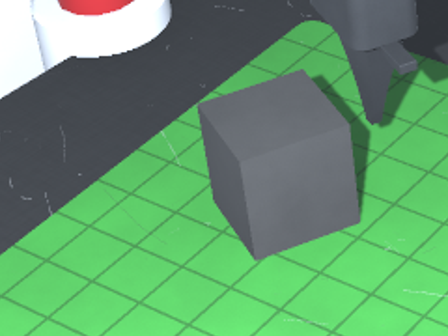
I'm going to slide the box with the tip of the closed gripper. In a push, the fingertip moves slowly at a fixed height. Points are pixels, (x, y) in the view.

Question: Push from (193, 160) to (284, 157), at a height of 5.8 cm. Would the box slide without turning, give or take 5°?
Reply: No
